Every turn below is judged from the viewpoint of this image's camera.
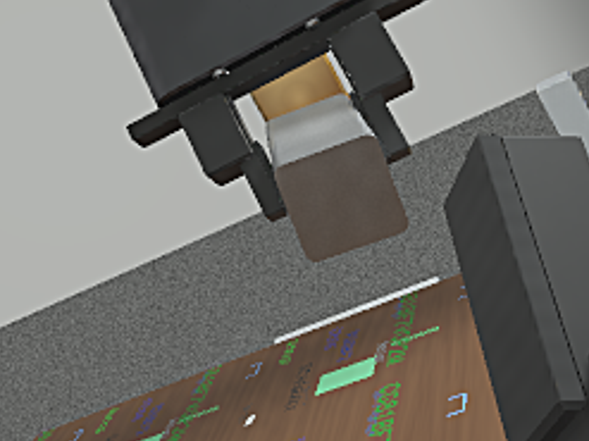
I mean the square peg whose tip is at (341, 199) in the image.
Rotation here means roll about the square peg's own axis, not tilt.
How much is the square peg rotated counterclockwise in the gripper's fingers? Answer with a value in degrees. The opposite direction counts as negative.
-7.1

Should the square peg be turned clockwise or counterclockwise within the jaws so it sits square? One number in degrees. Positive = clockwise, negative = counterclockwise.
-7.1
